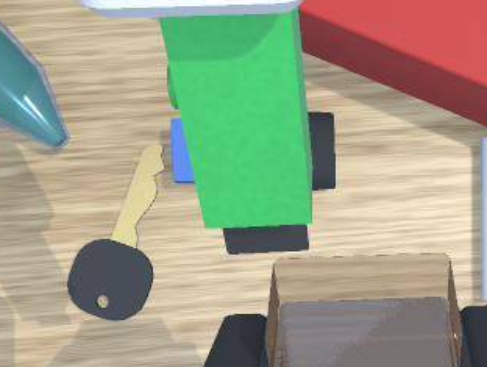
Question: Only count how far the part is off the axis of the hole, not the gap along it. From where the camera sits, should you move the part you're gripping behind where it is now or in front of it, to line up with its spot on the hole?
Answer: Behind
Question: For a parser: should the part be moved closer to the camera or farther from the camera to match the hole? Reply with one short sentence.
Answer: It should be moved farther from the camera.
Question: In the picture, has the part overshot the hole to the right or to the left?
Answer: It has overshot to the left.
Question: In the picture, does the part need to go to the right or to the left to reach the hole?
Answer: It needs to go to the right.
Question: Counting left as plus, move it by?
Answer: -10 mm
